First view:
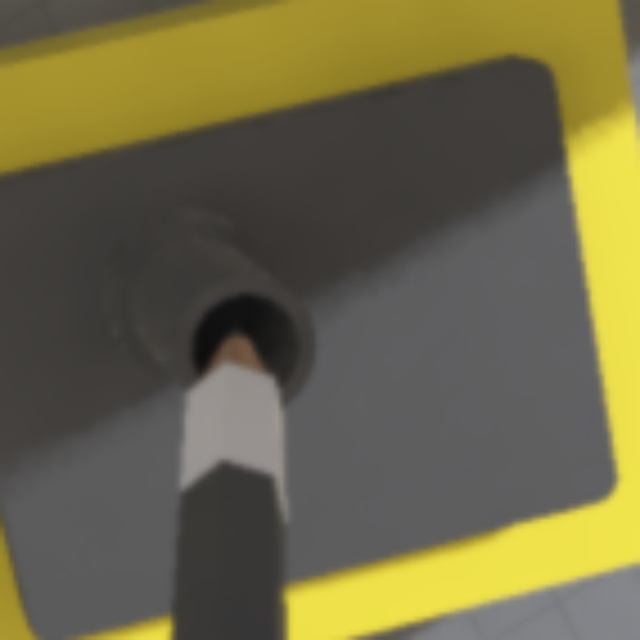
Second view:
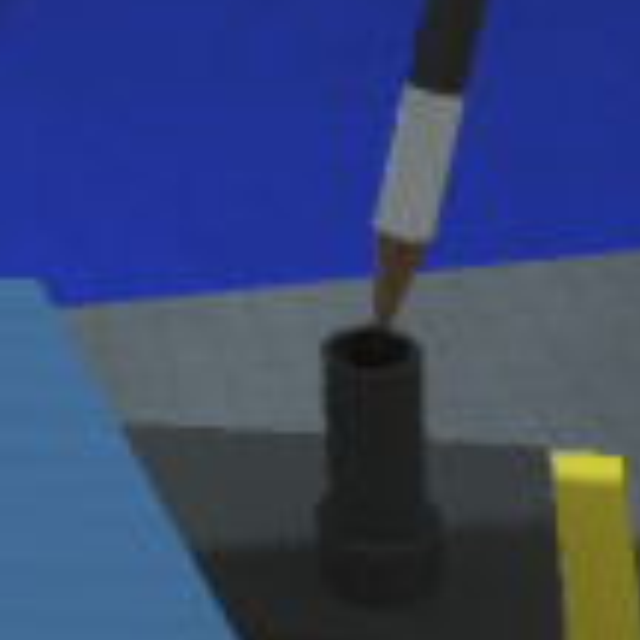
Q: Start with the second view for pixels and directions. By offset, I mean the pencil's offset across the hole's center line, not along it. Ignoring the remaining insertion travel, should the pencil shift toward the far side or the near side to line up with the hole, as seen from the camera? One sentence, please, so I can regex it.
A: It should shift toward the far side.

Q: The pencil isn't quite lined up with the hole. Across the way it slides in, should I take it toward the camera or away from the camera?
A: away

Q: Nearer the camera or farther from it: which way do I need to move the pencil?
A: Farther from it.

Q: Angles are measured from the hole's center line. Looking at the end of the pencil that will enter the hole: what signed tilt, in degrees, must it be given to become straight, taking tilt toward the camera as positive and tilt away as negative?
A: -7°

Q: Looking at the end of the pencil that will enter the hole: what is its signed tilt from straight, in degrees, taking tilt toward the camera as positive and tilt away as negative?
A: 7°

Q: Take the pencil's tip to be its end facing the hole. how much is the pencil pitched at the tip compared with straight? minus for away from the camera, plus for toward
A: +7°

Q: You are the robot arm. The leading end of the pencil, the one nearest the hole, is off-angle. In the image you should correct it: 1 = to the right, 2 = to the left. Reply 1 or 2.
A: 1
